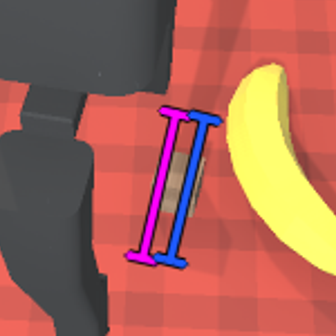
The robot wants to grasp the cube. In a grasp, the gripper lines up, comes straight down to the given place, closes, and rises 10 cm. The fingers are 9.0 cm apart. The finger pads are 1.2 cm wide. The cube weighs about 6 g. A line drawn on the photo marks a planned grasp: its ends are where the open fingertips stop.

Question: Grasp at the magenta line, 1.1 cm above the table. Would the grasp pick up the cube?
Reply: Yes.
